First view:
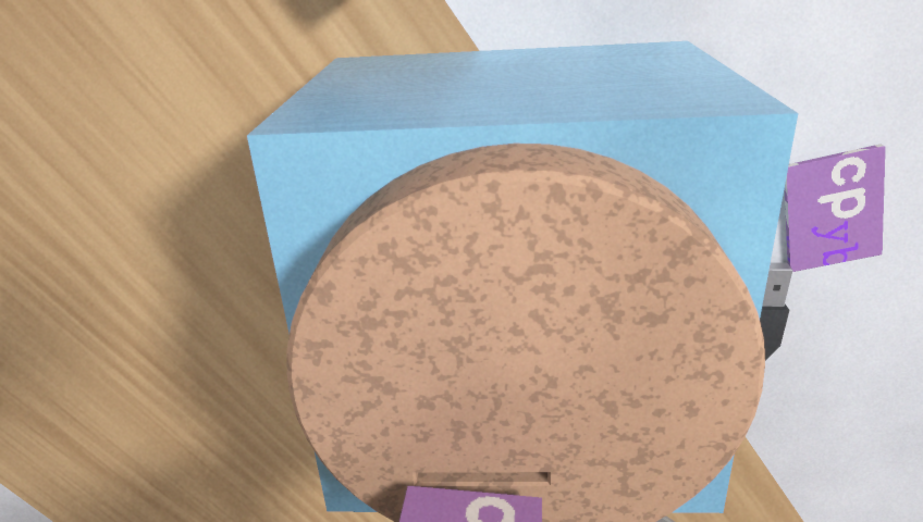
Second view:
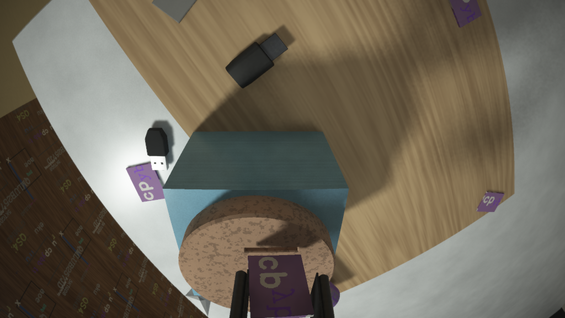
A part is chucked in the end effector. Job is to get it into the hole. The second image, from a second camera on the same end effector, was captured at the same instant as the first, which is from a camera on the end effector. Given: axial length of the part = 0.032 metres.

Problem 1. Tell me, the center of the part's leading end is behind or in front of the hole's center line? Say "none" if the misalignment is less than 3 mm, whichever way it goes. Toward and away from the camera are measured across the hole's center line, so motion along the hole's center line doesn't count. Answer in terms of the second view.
none
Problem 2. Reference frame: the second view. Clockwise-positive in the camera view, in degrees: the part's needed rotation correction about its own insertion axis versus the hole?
-3°
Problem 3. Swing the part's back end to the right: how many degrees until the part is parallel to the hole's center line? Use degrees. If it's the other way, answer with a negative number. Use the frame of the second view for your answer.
-3
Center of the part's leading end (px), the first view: (474, 495)
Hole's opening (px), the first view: (481, 479)
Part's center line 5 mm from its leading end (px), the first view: (471, 517)
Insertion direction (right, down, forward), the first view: [0.05, -0.47, 0.88]
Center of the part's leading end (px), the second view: (274, 256)
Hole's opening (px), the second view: (271, 250)
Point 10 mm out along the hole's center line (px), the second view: (272, 266)
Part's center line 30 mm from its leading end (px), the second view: (282, 313)
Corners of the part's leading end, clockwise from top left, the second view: (247, 255), (300, 254), (300, 257), (247, 258)
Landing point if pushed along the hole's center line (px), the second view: (274, 250)
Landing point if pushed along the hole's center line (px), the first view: (475, 478)
